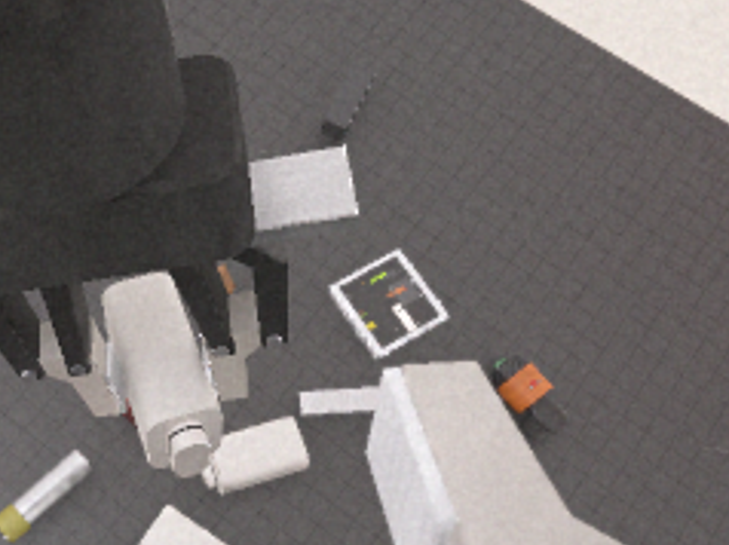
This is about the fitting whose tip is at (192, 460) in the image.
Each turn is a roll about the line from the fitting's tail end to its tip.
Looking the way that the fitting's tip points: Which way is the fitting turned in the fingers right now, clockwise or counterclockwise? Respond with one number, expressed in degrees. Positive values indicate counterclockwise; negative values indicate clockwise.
10.2
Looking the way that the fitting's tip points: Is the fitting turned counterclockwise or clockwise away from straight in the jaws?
Counterclockwise
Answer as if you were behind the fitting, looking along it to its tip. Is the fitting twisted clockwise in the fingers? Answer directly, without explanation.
No
